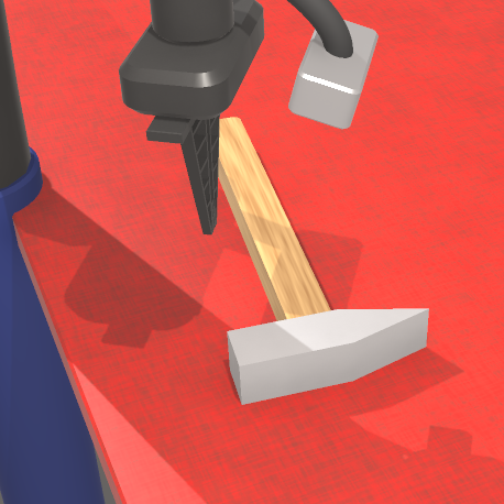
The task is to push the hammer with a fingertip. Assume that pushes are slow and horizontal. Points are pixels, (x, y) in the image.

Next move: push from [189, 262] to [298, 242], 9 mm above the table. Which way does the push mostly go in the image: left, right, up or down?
right

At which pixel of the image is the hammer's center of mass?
[306, 333]

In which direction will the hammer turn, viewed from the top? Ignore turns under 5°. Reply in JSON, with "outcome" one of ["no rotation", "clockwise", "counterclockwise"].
{"outcome": "clockwise"}
